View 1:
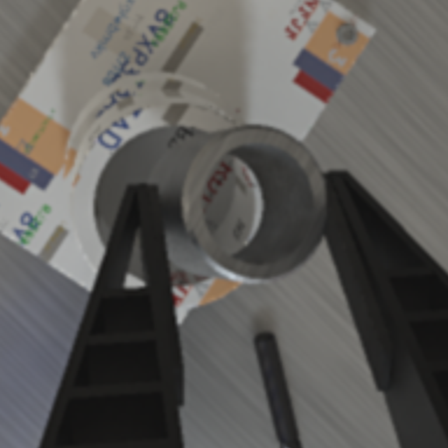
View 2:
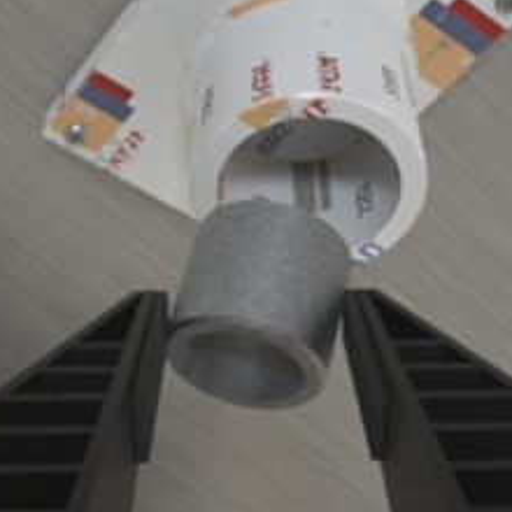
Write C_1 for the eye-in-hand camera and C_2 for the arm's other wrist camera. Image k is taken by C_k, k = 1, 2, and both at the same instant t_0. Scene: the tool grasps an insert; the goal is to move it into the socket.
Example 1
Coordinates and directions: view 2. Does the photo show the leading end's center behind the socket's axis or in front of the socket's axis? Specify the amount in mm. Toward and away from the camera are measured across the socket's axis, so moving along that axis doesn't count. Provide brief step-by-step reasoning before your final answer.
Leading end at (274, 251), socket at (308, 192)
Gap along the axis ≈ 11.9 mm
Pushed straight in, it lands at (272, 203)
Its miss has a component of 8.7 px away from the viewer
Scale that way ≈ 4.54 px/mm
Offset = 8.7 / 4.54 = 1.9 mm
Answer: behind, 1.9 mm
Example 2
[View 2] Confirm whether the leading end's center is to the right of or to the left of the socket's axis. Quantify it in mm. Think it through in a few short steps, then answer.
Leading end at (274, 251), socket at (308, 192)
Gap along the axis ≈ 11.9 mm
Pushed straight in, it lands at (272, 203)
Its miss has a component of 36.6 px to the left
Scale that way ≈ 5.95 px/mm
Offset = 36.6 / 5.95 = 6.2 mm
Answer: left, 6.2 mm
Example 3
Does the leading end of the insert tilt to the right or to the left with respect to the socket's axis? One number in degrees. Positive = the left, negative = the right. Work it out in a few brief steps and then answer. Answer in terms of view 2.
Leading end at (274, 251)
20 mm back along its center line: (246, 354)
If it were straight, that would be at (278, 343)
The difference has a component of 33.1 px to the left
At about 6.67 px/mm, that's 33.1 / 6.67 = 5.0 mm
Its rear end leans asin(5.0 / 20) = 14° that way, so its leading end points to the right
Answer: -14
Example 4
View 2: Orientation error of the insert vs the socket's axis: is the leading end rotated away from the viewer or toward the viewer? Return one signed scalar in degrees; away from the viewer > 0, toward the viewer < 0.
-9
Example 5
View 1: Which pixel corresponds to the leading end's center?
(212, 204)
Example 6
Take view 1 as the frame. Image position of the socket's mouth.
(174, 206)
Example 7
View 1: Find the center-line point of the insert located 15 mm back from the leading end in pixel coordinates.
(242, 203)
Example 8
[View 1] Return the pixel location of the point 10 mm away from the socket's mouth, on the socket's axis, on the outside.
(179, 217)
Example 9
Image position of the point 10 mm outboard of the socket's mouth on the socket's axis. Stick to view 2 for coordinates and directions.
(311, 232)
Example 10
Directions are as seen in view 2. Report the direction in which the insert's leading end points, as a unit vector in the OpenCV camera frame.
[0.23, -0.80, 0.56]
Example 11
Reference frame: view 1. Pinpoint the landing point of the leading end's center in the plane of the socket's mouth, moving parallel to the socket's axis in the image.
(205, 192)
